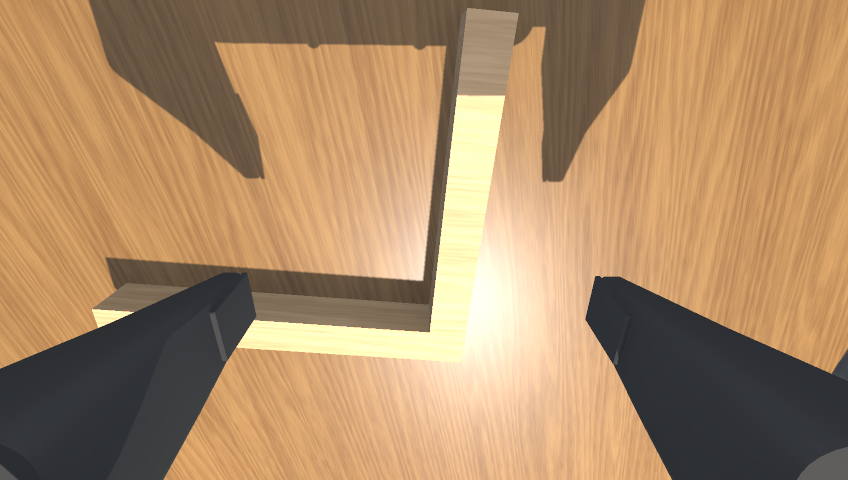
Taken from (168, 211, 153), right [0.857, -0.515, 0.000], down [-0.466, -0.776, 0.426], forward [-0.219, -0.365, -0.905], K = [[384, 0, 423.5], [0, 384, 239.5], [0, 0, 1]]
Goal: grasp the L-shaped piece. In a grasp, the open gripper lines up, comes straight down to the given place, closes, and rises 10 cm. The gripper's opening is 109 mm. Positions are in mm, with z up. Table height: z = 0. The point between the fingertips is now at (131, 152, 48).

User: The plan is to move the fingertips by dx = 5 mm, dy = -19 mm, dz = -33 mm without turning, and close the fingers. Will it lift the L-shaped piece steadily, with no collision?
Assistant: Yes.

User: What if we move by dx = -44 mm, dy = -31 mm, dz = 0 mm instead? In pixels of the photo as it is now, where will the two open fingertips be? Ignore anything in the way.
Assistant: (219, 405) and (508, 407)

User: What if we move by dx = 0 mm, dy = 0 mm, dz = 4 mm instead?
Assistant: (247, 301) and (594, 304)

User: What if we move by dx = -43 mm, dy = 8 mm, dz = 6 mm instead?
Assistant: (128, 342) and (463, 345)

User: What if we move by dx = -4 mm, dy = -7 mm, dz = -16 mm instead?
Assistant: (274, 287) and (568, 290)

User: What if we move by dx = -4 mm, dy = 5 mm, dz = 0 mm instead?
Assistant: (232, 288) and (572, 291)

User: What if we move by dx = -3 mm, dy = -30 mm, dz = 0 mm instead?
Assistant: (303, 358) and (612, 361)
